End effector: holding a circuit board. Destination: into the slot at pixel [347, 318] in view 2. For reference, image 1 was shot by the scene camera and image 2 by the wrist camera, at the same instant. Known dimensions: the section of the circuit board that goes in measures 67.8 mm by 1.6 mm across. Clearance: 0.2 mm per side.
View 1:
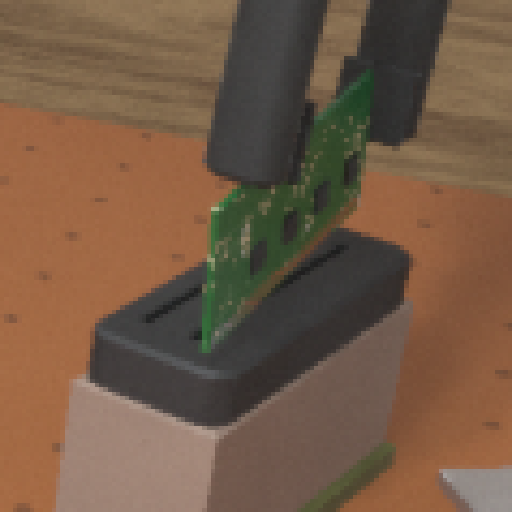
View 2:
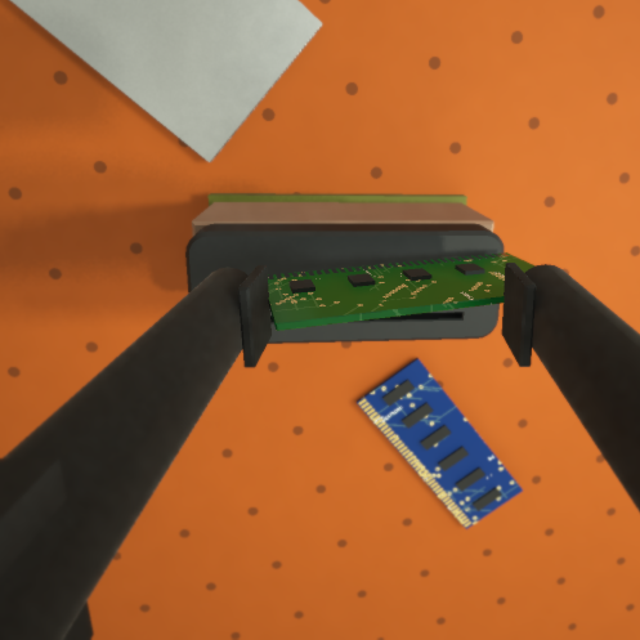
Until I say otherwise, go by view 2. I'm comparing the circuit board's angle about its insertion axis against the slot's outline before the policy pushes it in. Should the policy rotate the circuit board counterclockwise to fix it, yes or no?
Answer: No.
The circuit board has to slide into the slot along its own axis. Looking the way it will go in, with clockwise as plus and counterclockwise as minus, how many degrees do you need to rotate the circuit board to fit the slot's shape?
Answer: +2.1°
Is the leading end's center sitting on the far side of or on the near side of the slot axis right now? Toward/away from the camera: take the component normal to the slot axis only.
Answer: near side
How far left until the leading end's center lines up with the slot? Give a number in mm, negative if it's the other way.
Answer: 16.1
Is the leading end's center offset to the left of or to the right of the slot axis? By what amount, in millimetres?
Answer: 16.1 mm right
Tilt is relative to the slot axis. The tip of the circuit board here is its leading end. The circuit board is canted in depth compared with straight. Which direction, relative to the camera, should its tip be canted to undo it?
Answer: Away from the camera
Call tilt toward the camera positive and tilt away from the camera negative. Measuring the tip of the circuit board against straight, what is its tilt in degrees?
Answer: +3.0°
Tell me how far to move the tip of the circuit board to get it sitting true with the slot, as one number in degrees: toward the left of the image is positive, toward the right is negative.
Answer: -9.4°
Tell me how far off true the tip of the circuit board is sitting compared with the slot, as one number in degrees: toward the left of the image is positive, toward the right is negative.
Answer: 9.4°
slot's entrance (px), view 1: (226, 272)
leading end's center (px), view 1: (284, 274)
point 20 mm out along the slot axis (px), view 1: (240, 187)
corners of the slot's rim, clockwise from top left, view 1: (143, 317), (294, 229), (301, 232), (151, 320)
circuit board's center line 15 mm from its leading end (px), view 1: (290, 212)
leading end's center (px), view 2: (391, 266)
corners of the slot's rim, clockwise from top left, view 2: (230, 317), (459, 313), (459, 319), (230, 323)
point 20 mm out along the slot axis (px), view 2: (352, 347)
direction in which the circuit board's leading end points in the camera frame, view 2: [-0.27, -0.25, 0.93]
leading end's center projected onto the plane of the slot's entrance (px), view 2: (387, 257)
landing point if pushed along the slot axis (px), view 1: (276, 314)
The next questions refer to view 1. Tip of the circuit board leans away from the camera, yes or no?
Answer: Yes
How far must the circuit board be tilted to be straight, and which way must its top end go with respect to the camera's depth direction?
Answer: 9.0 degrees, top end away from the camera
